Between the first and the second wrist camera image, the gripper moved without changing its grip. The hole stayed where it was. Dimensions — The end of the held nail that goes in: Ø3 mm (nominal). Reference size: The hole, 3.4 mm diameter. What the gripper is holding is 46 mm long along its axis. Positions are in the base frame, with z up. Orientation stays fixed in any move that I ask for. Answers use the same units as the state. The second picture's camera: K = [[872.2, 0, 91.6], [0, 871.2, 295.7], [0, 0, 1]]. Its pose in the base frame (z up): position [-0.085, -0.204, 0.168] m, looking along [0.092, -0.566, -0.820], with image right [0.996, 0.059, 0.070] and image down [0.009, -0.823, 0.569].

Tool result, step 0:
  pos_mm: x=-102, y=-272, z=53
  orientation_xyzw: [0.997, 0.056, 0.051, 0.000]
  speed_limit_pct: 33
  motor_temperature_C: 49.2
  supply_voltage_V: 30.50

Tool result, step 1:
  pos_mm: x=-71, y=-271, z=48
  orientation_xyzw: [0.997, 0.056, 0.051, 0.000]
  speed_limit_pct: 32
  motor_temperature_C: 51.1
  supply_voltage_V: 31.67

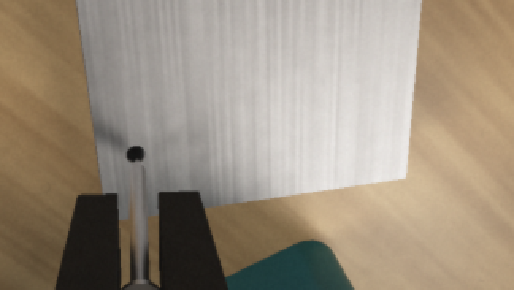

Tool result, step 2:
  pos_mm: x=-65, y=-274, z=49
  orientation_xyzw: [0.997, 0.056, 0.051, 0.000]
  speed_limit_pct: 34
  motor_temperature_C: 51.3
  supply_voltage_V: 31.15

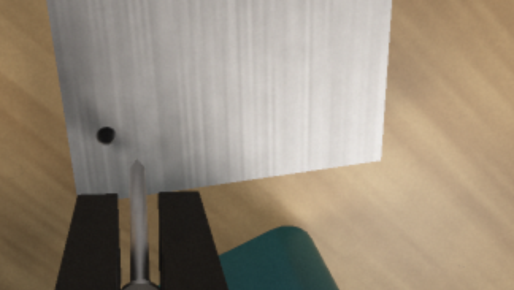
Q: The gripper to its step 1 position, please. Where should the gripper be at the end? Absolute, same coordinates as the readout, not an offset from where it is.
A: x=-71, y=-271, z=48
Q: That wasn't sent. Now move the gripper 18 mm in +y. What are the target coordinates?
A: x=-65, y=-256, z=49
